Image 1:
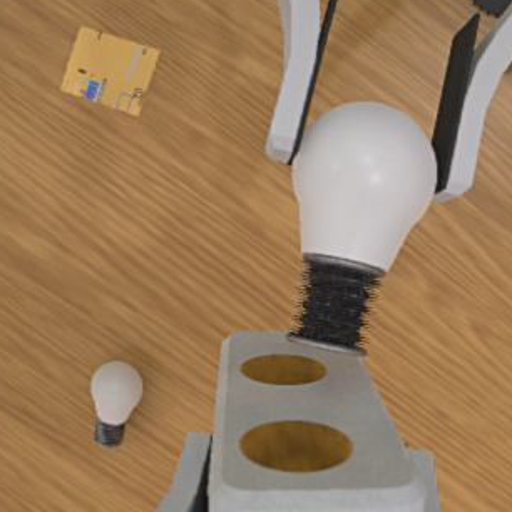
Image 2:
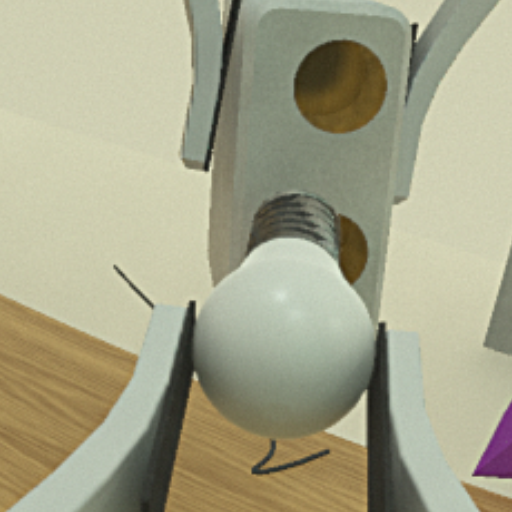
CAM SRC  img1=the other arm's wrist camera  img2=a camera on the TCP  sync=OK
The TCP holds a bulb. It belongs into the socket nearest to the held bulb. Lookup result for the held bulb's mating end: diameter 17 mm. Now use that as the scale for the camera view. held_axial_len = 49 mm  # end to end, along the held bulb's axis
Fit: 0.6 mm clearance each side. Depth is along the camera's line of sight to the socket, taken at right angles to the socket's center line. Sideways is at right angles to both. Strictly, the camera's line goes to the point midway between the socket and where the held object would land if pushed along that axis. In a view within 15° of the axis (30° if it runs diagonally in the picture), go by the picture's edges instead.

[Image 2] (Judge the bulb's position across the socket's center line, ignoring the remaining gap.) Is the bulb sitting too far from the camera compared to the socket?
No
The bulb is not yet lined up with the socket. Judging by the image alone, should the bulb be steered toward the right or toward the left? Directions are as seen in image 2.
Toward the right
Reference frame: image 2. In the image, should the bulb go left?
No
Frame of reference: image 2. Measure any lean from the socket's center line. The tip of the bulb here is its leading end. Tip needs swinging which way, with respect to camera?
Away from the camera.
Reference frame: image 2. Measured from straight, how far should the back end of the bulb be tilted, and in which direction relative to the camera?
7°, toward the camera
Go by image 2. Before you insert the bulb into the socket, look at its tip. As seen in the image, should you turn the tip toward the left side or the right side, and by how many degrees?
The left side, 17 degrees
